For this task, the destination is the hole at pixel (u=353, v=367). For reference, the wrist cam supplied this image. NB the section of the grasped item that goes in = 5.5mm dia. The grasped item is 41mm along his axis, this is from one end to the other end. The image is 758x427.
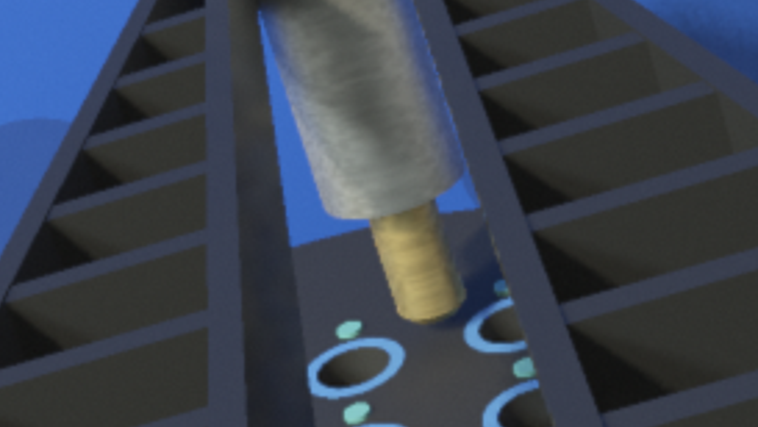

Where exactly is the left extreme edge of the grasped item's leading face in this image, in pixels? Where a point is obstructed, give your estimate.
[411, 319]
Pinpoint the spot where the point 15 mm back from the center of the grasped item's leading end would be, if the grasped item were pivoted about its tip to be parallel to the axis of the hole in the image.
[379, 142]
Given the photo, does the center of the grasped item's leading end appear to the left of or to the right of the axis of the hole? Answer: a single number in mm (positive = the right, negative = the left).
7
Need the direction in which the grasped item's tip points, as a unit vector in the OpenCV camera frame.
[0.31, 0.93, 0.17]
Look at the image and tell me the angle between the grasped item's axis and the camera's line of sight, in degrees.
66
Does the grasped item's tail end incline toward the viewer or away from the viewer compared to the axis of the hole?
away
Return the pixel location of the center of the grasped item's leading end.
[434, 311]
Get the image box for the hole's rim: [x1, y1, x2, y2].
[316, 346, 390, 389]
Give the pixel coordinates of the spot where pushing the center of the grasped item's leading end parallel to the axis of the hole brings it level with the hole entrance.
[440, 329]
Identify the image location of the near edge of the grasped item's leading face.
[438, 321]
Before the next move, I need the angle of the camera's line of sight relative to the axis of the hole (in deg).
62
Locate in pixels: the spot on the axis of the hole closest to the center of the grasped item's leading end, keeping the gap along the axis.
[347, 349]
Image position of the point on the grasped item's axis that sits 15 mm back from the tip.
[378, 138]
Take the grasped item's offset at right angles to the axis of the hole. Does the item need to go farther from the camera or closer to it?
Closer to the camera, by 1 mm.
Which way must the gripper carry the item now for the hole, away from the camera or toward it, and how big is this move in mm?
Toward the camera, 1 mm.
